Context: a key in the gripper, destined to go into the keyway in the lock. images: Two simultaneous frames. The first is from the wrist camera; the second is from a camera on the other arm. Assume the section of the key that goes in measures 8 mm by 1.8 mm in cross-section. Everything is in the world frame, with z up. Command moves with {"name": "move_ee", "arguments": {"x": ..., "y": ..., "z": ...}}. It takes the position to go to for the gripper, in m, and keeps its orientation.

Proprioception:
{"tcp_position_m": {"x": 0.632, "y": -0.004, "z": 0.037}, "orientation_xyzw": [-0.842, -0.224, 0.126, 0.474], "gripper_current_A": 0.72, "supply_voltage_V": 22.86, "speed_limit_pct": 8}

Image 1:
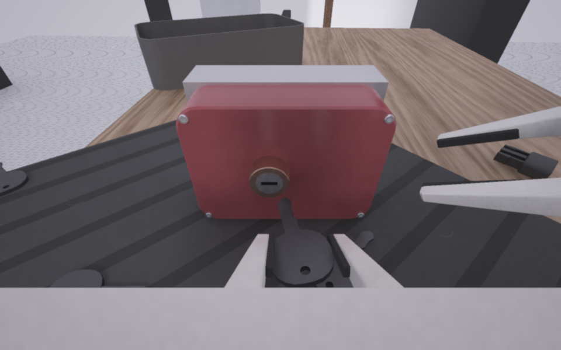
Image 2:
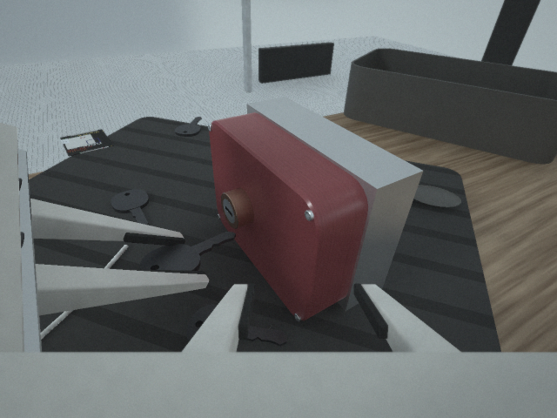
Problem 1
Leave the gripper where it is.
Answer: {"name": "move_ee", "arguments": {"x": 0.632, "y": -0.004, "z": 0.037}}
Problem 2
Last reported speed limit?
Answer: 8%
